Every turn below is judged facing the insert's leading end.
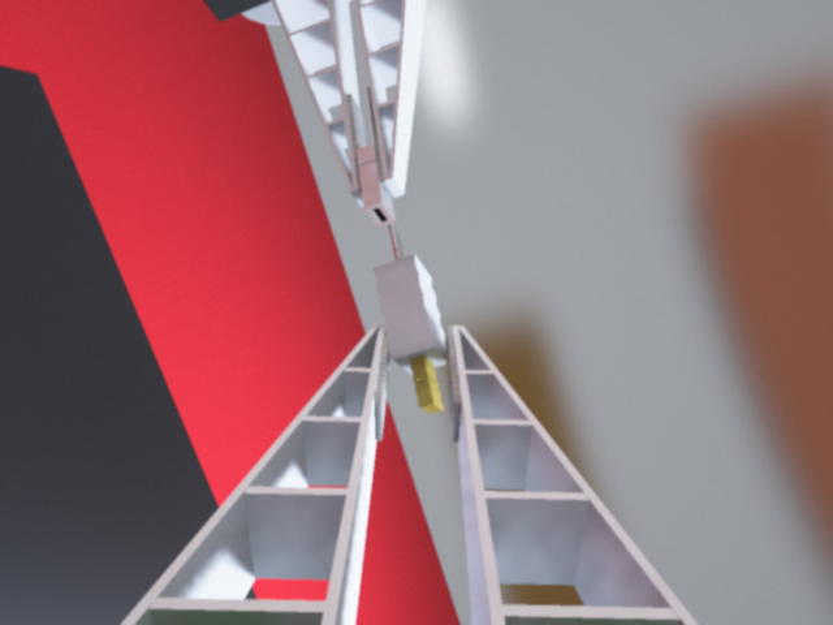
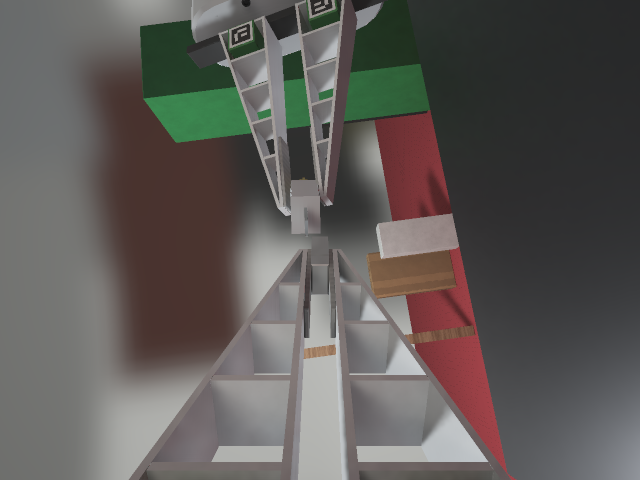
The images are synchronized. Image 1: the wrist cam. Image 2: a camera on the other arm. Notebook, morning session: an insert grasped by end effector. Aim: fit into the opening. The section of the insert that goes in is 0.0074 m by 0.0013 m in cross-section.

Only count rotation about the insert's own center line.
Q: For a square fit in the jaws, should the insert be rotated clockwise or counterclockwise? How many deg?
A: counterclockwise, 18 deg
